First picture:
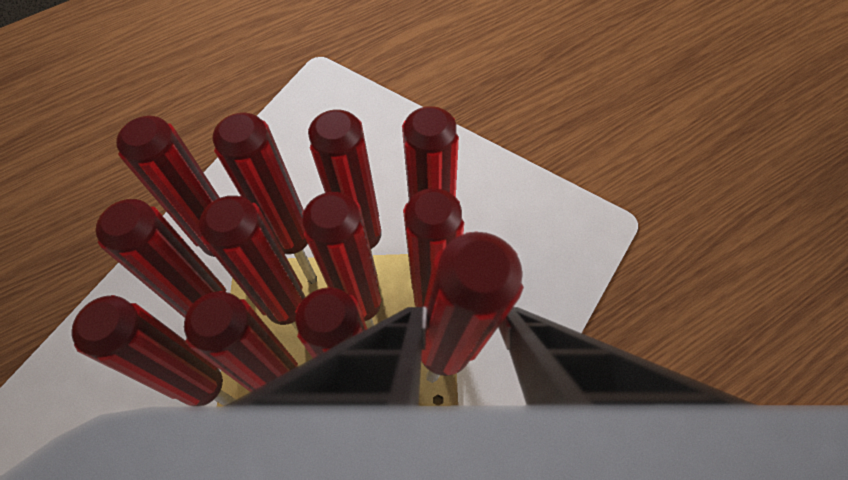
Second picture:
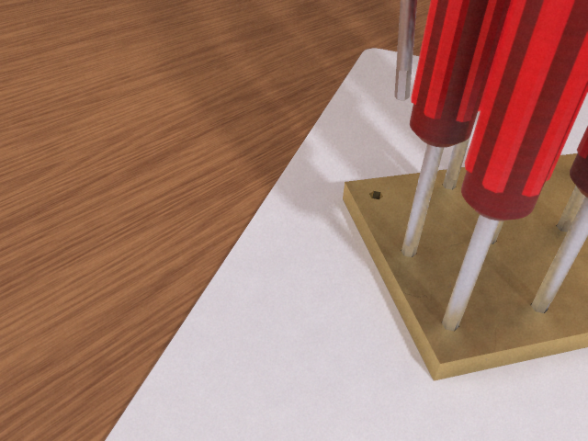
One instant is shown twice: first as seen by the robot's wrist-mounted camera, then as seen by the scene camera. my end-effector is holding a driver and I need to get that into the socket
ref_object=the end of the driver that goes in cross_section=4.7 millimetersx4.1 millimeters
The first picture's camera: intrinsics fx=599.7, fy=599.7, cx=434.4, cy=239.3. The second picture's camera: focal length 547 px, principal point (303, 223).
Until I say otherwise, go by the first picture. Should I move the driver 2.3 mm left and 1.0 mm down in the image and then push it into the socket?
No. That move goes the wrong way. Tilt the driver's top 5 degrees left and 4 degrees up in the image, pivoting on its tip. Move the driver 2.3 mm right and 1.0 mm down in the image. Then slide it straight in.
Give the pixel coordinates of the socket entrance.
(438, 400)
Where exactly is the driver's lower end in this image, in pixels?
(431, 377)
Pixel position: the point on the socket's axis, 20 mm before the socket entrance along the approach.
(438, 390)
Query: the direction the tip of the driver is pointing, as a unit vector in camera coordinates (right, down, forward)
[-0.08, 0.38, 0.92]
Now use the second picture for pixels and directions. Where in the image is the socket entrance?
(376, 195)
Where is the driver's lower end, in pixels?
(401, 97)
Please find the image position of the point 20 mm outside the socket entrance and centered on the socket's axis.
(384, 149)
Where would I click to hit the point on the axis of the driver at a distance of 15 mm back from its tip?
(405, 51)
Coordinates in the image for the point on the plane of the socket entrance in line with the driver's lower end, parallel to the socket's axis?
(383, 196)
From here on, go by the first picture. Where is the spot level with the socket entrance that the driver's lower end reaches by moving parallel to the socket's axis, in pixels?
(432, 397)
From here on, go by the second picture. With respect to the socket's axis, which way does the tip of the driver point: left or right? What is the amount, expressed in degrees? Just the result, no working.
6 degrees right
